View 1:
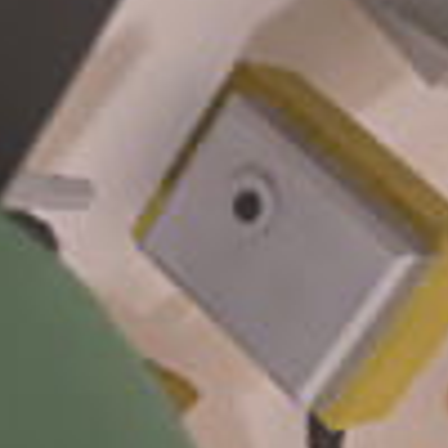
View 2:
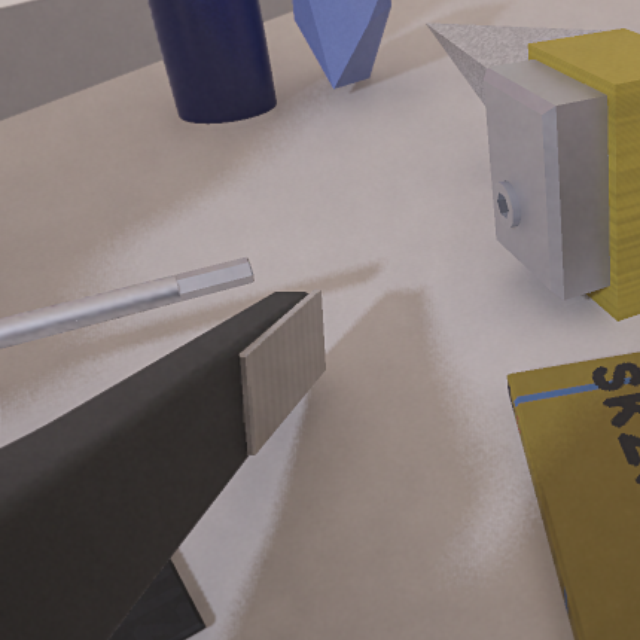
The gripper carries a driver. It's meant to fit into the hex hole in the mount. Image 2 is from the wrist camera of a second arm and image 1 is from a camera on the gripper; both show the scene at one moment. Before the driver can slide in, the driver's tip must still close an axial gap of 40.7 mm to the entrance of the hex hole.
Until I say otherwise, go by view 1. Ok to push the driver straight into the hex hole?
Yes. It's lined up and straight, so slide it straight in.
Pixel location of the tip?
(81, 194)
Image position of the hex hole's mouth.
(247, 206)
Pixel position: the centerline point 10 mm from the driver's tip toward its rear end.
(29, 190)
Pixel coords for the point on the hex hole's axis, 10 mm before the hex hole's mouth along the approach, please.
(212, 204)
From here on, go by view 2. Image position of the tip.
(251, 269)
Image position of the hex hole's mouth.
(502, 205)
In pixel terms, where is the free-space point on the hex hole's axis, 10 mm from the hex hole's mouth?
(447, 219)
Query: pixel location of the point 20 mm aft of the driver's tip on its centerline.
(99, 308)
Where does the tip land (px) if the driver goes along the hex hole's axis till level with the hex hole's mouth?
(502, 205)
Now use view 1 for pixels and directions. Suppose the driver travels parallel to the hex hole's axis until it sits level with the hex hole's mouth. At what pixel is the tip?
(247, 204)
